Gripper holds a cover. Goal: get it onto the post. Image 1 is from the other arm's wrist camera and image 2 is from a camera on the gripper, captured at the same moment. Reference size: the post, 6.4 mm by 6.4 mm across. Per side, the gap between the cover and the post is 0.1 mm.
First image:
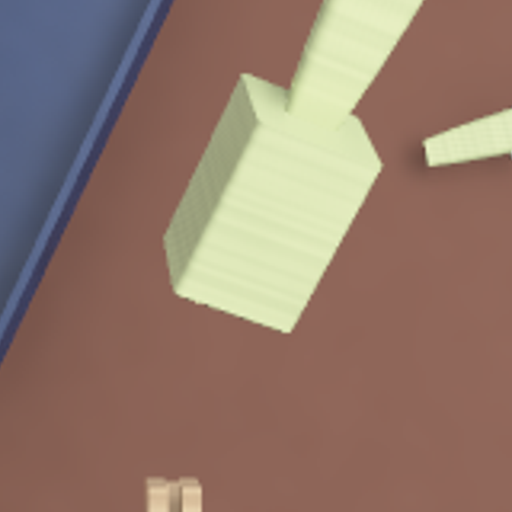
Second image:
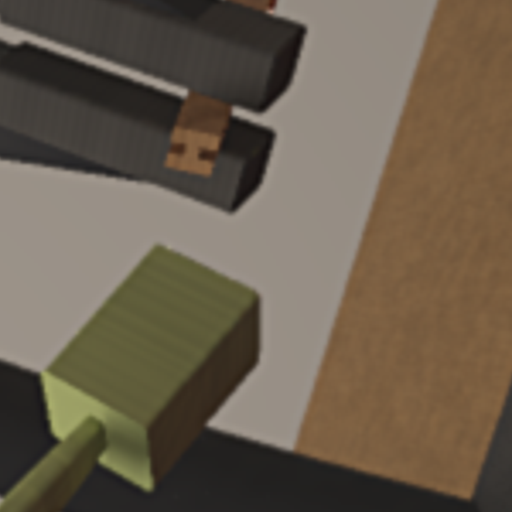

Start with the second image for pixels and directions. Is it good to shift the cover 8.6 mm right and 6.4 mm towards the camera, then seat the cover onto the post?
Not yet. That move goes the wrong way. Swing the cover's rear end 20° right and 25° towards the camera, pivoting on its leading end. Twist it 6° clockwise, as seen from its rear end. Move the cover 8.6 mm left and 6.4 mm towards the camera. Then guide it straight on.
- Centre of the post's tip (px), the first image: [173, 483]
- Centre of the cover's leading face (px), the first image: [225, 284]
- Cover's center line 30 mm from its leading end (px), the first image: [334, 72]
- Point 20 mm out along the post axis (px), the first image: [175, 322]
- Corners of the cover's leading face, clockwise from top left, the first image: [161, 235], [273, 275], [291, 336], [172, 294]
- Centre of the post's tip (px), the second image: [192, 151]
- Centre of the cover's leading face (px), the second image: [208, 302]
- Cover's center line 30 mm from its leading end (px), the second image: [67, 466]
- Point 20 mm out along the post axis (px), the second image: [163, 229]
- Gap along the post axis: 24.0 mm
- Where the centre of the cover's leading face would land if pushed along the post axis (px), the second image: [239, 206]
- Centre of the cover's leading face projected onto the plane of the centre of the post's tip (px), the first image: [221, 469]
